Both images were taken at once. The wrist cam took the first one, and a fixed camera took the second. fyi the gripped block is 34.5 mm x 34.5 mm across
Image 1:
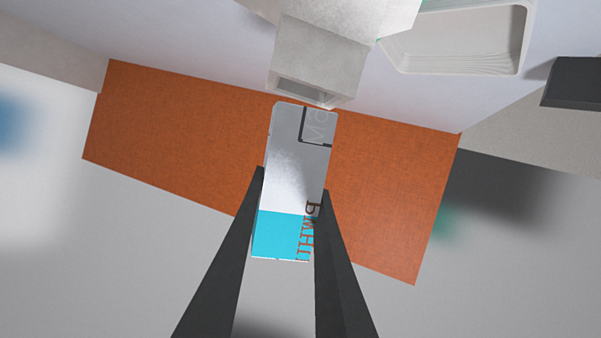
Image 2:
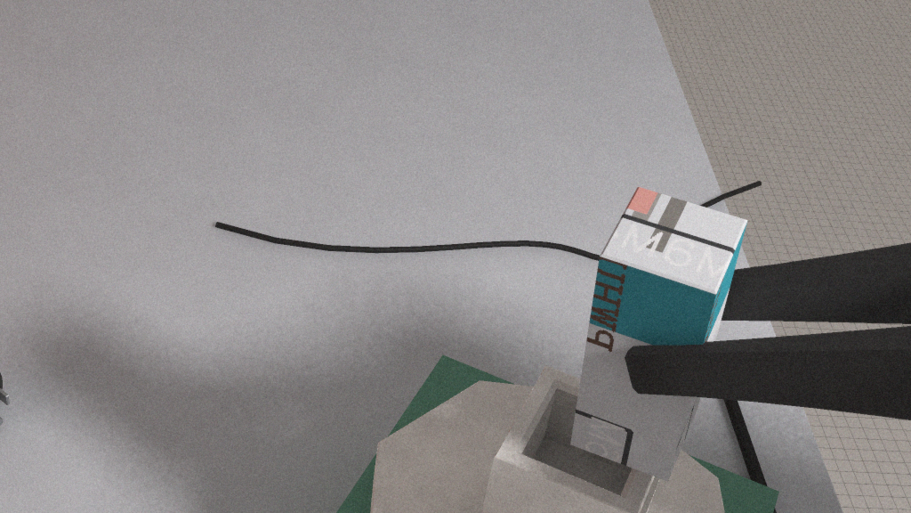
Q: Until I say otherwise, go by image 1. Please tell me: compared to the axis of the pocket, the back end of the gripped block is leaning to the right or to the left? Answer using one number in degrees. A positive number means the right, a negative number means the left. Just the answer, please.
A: 6
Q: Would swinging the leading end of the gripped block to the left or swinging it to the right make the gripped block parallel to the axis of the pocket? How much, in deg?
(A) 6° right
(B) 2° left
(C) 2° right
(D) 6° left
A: A
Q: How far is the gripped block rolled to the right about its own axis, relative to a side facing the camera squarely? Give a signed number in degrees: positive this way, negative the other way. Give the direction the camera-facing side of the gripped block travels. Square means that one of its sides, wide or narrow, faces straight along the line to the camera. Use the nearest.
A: 9
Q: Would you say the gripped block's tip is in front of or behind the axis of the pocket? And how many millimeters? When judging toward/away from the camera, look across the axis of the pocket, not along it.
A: in front, 14.3 mm
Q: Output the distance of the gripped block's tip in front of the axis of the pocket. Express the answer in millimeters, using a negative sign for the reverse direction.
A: 14.3
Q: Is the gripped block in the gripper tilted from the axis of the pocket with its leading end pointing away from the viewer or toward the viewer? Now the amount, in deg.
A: toward, 4°
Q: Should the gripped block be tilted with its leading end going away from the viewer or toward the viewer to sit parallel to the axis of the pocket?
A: away
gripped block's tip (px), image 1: (303,109)
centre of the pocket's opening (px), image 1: (304,93)
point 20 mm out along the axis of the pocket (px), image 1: (296,122)
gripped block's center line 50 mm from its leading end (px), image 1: (288,188)
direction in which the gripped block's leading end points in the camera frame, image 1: [0.18, -0.98, -0.12]
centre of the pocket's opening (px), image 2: (588,435)
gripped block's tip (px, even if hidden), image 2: (634,427)
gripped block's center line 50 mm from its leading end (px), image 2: (655,328)
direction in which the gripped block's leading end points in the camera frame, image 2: [-0.03, 0.72, 0.69]
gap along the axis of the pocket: 12.5 mm
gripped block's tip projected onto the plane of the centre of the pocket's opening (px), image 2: (626,451)
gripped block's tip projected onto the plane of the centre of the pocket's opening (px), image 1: (308,89)
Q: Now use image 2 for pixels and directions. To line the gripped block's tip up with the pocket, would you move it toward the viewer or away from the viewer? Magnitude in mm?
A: away, 1.2 mm
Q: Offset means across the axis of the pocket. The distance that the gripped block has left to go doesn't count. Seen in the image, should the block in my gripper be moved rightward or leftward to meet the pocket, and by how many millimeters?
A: Leftward, 14.3 mm
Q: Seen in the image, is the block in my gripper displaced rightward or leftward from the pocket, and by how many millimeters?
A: Rightward, 14.3 mm
